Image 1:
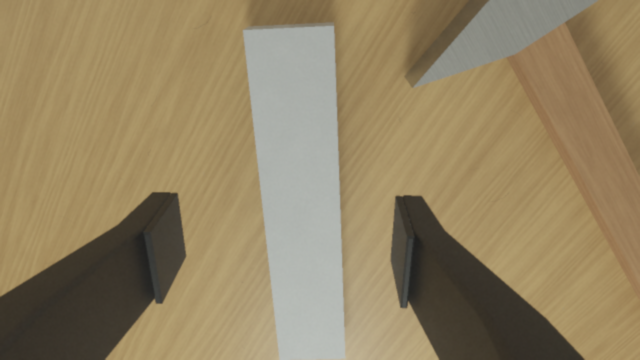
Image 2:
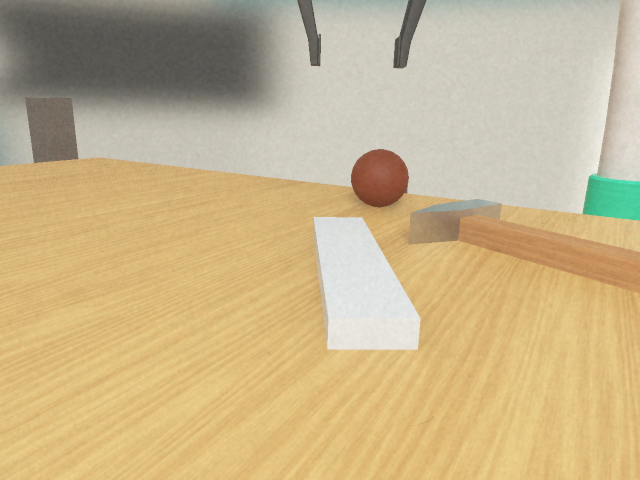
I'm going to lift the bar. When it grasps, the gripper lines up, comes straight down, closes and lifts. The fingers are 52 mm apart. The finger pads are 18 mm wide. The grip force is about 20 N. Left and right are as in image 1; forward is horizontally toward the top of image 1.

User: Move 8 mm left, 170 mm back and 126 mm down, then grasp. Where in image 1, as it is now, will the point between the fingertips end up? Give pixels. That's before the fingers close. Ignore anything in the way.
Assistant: [299, 357]

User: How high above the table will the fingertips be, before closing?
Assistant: 6 mm

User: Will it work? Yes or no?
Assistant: No

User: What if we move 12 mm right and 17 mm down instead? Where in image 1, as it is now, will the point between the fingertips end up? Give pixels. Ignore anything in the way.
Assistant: [333, 196]
